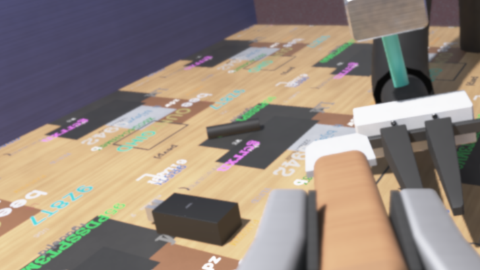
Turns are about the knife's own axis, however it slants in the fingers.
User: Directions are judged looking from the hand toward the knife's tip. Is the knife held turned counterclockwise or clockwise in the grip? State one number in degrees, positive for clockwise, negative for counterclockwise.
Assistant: -11
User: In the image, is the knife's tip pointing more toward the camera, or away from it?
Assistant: away
